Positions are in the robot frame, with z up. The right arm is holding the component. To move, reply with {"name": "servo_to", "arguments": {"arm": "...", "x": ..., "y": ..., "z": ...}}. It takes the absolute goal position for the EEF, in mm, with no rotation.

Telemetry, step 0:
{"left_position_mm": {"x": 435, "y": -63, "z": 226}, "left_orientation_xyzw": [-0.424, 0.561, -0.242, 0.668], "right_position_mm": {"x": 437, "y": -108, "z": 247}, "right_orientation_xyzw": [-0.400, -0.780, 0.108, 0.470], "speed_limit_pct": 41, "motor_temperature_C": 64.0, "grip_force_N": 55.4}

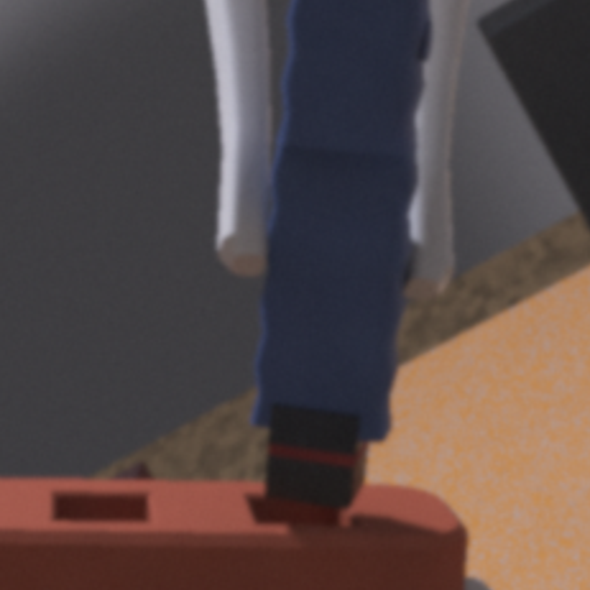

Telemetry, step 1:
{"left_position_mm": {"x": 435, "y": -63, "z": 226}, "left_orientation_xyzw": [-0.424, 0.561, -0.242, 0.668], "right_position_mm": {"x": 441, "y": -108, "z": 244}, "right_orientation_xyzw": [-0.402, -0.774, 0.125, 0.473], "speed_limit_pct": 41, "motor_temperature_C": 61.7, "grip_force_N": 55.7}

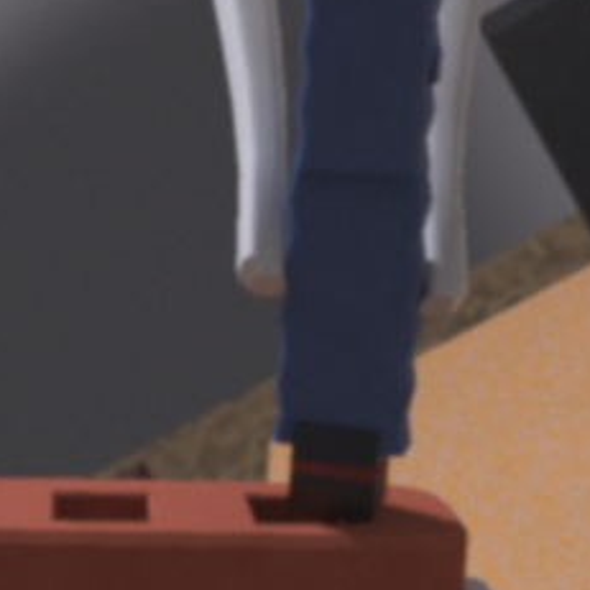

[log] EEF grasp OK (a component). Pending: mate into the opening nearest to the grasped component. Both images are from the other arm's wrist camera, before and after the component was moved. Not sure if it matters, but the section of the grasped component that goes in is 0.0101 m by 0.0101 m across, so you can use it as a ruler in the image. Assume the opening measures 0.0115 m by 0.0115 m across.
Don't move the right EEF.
{"name": "servo_to", "arguments": {"arm": "right", "x": 441, "y": -108, "z": 244}}
